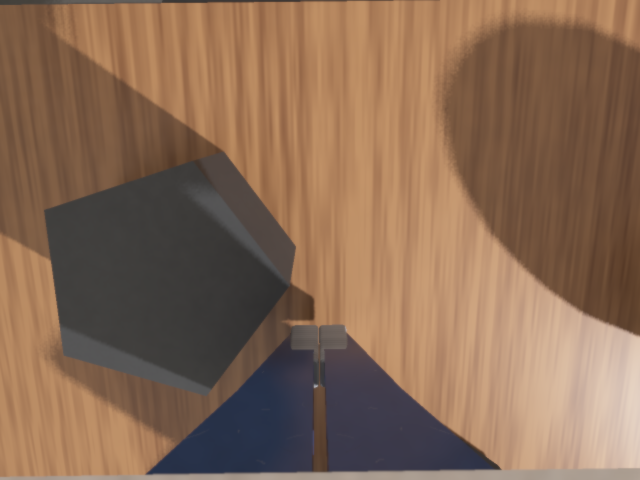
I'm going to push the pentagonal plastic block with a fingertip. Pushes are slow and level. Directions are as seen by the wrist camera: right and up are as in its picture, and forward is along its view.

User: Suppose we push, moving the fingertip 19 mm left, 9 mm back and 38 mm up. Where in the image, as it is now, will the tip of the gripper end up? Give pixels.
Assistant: (249, 209)

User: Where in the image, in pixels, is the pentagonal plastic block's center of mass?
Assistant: (181, 263)

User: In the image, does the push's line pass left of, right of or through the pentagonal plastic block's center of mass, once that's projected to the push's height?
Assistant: Right of it

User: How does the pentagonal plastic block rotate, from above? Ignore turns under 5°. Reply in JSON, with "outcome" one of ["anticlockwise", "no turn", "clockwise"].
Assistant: {"outcome": "anticlockwise"}
